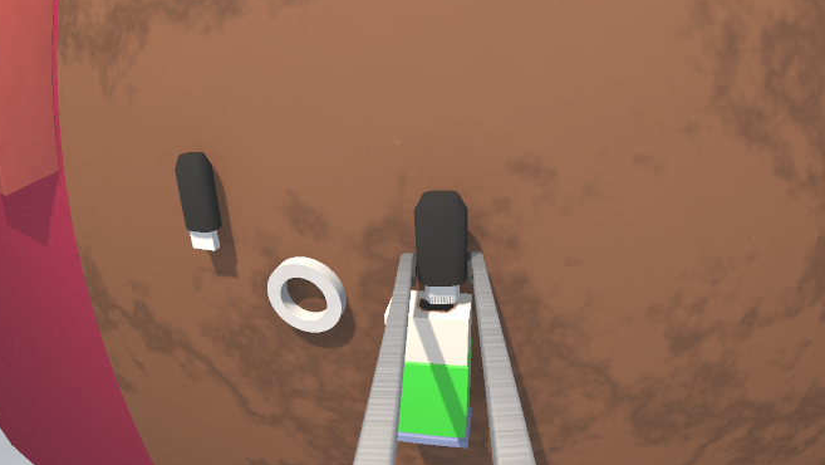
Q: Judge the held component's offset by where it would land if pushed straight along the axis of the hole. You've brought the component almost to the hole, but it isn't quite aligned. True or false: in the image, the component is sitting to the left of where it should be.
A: False
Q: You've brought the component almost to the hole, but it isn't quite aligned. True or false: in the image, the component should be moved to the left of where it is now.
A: True
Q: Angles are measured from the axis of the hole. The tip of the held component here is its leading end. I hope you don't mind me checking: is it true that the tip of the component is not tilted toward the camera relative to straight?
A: Yes
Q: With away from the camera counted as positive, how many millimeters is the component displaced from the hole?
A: 1.5 mm
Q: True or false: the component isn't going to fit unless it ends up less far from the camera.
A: True
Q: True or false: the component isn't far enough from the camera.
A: False
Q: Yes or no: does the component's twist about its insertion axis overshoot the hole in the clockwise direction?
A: No
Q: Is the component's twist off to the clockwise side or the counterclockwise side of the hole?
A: counterclockwise
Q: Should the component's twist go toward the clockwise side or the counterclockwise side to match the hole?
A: clockwise
